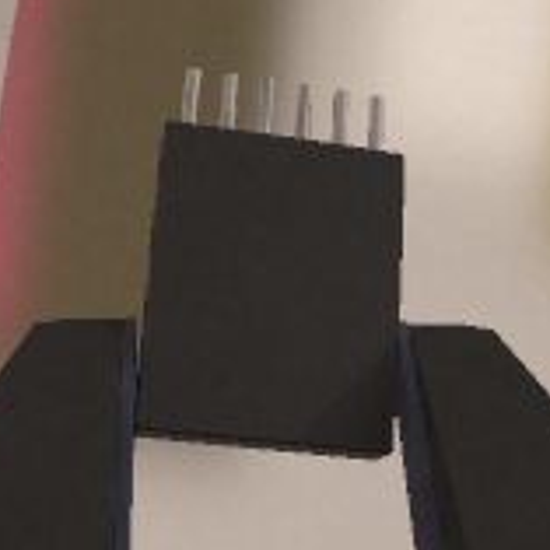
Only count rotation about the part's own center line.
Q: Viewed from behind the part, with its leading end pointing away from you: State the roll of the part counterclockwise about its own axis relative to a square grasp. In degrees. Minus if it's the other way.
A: -6

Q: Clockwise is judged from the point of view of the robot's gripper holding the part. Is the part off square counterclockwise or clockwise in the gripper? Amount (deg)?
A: clockwise, 6°

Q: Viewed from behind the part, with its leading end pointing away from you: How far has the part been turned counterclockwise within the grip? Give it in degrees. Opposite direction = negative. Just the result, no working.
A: -6
